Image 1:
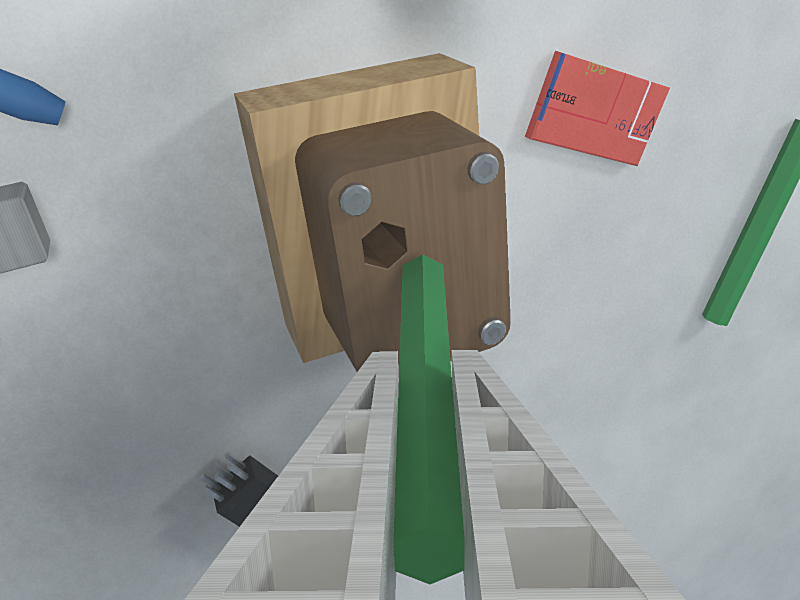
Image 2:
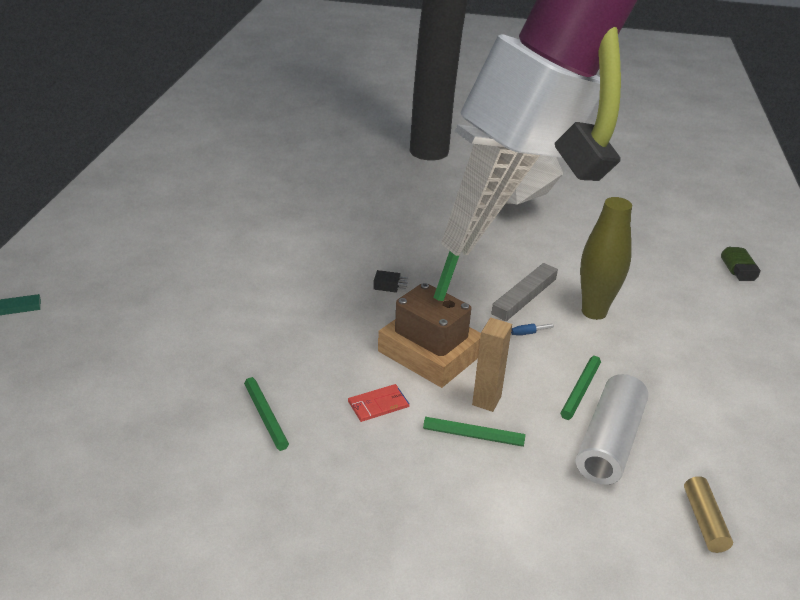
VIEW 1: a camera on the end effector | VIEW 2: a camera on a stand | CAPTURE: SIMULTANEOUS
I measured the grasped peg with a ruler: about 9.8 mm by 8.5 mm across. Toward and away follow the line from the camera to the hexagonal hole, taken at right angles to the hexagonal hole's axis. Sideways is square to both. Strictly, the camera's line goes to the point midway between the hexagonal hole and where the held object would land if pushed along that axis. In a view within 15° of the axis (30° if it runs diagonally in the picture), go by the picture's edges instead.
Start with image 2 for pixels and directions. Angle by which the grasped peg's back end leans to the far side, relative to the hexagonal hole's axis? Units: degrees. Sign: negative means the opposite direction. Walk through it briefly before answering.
If it were straight, the grasped peg would be seen about 54° from end-on
It's seen about 71° from end-on
Its back end leans 71 - 54 = 17° to the far side, so its tip points to the near side
Answer: 17
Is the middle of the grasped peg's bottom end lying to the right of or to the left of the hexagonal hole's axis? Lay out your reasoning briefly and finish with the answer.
Tip at (438, 298), hexagonal hole at (448, 303)
Gap along the axis ≈ 5.5 mm
Pushed straight in, it lands at (438, 304)
Its miss has a component of 10.4 px left
Scale that way ≈ 1.24 px/mm
Offset = 10.4 / 1.24 = 8.4 mm
Answer: Left
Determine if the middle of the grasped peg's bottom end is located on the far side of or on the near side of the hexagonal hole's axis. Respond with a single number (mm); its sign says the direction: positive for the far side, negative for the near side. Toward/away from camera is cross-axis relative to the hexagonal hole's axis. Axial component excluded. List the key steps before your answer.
Image 2: tip at (438, 298), hexagonal hole at (448, 303)
Image 1: tip at (422, 275), hexagonal hole at (385, 246)
Let g be the gap along the axis, d the offset away from image 2's camera, and s the offset to the right in image 2
s ≈ -8.4 mm
In image 2 it looks 3.6 mm out along the axis: 0.81 g + 0.59 d = 3.6
In image 1 it looks 2.0 mm across the axis (right is positive): -1.0 d - 0.08 s = 2.0
Solving: g = 5.4 mm, d = -1.3 mm
Answer: -1.3
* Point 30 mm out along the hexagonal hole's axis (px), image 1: (440, 309)
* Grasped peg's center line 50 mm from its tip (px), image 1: (426, 422)
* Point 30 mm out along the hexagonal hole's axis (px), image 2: (451, 273)
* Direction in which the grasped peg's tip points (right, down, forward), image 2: [-0.29, 0.89, 0.34]
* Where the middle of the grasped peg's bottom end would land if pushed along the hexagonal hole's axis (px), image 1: (413, 264)
